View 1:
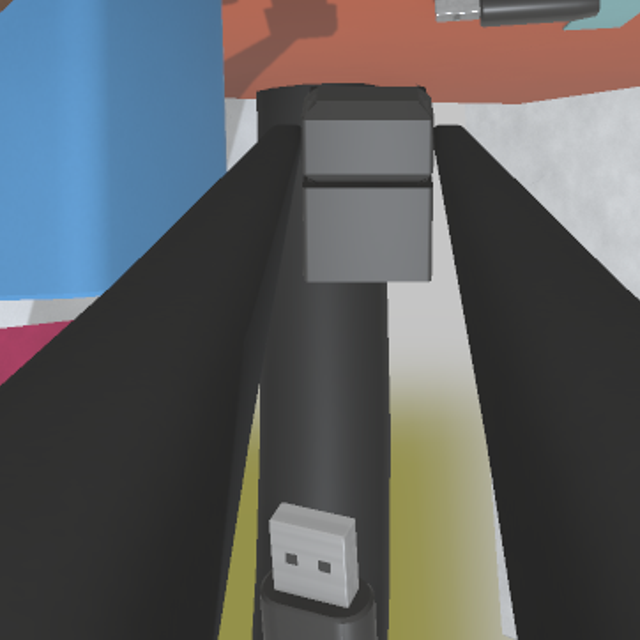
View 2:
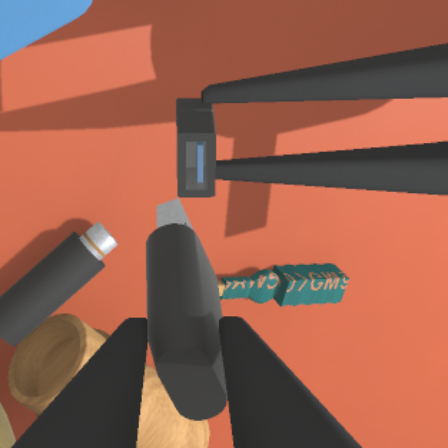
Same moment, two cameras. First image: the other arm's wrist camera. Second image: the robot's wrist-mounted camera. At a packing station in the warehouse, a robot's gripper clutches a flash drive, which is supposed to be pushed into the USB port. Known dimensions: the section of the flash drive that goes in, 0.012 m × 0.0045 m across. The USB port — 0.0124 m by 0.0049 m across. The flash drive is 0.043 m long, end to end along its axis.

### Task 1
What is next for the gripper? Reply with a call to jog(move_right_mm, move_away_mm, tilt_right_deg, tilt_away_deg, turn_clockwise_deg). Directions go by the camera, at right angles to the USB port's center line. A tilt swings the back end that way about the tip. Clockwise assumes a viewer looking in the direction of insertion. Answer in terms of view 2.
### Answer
jog(4.1, 8.3, -2, -3, 21)

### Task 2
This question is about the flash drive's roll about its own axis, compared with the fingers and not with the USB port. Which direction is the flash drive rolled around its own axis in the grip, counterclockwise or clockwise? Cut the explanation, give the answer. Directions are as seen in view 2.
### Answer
Counterclockwise
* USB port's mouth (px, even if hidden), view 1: (367, 265)
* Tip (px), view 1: (311, 518)
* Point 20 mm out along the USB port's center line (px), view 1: (367, 397)
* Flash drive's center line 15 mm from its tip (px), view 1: (317, 606)
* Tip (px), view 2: (179, 226)
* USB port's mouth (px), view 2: (196, 165)
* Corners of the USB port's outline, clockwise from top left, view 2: (185, 141), (207, 141), (206, 189), (186, 189)
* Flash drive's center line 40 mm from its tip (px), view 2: (190, 370)
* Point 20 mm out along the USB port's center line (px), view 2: (198, 206)
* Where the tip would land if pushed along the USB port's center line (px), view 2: (177, 133)
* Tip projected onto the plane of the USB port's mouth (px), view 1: (307, 249)
